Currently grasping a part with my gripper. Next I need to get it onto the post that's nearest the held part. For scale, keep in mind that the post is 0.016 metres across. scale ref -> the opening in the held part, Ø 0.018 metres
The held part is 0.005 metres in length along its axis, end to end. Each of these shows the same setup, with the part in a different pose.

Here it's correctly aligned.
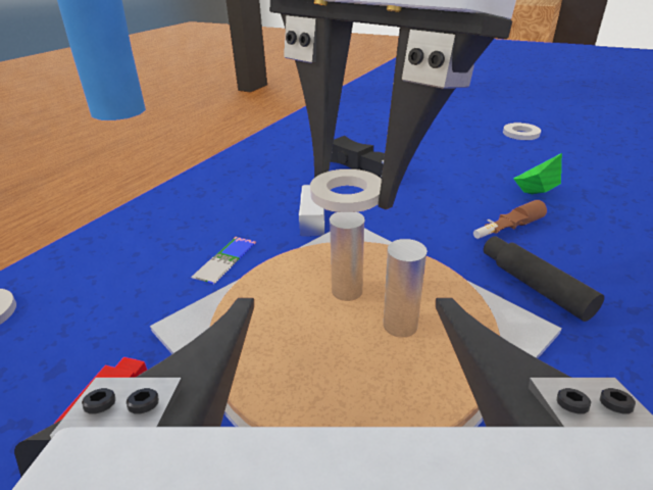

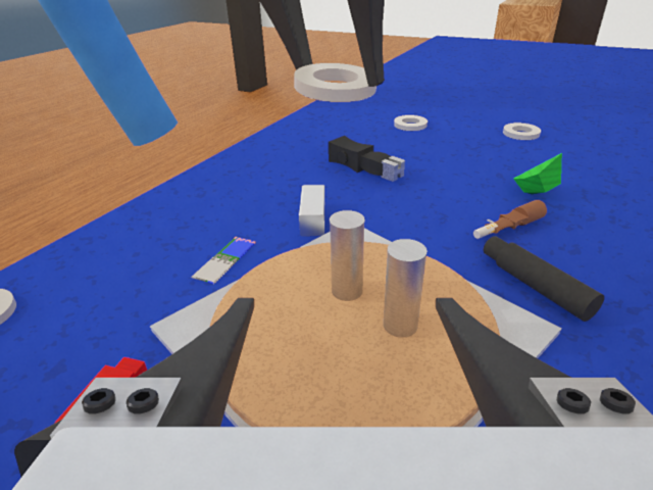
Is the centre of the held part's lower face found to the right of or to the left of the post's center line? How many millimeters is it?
Left, 4.6 mm
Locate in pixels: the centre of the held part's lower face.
(335, 87)
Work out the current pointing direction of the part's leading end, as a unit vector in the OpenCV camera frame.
[-0.04, 0.79, 0.61]
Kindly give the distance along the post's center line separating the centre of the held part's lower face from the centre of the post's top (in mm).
58.0 mm

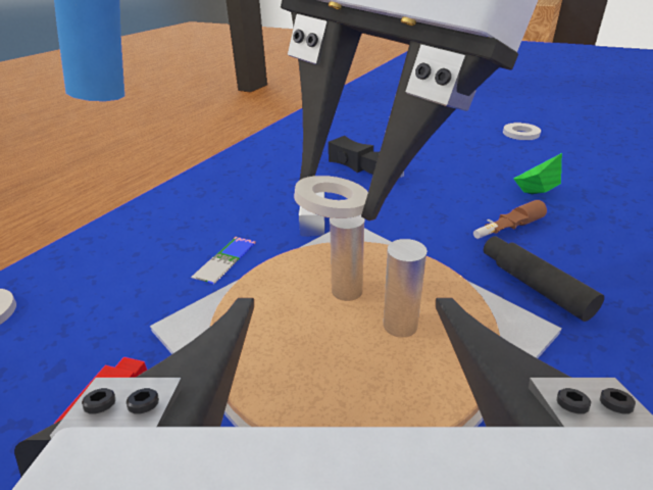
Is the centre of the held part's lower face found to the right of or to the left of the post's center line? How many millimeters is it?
Left, 7.0 mm
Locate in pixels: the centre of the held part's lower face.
(331, 201)
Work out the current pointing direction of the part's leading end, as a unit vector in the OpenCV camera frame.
[-0.14, 0.85, 0.51]
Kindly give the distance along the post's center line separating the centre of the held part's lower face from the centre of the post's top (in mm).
12.0 mm
